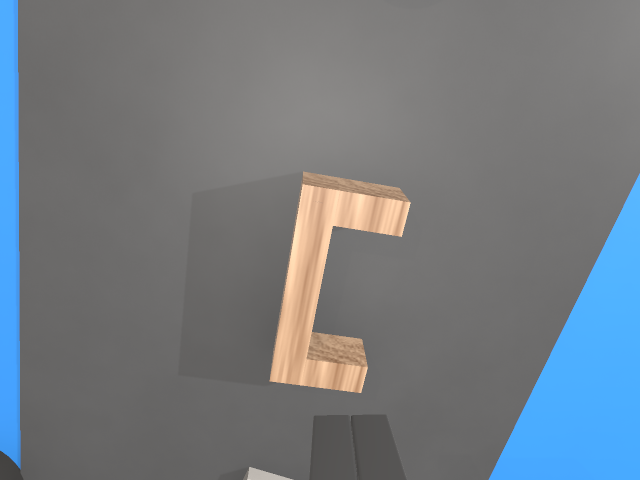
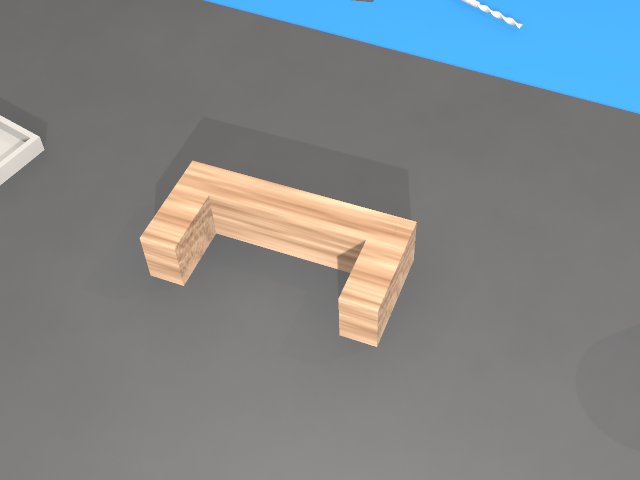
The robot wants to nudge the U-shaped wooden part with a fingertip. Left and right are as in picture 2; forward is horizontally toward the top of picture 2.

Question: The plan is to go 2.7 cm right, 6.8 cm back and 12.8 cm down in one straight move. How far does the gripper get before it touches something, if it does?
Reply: All the way
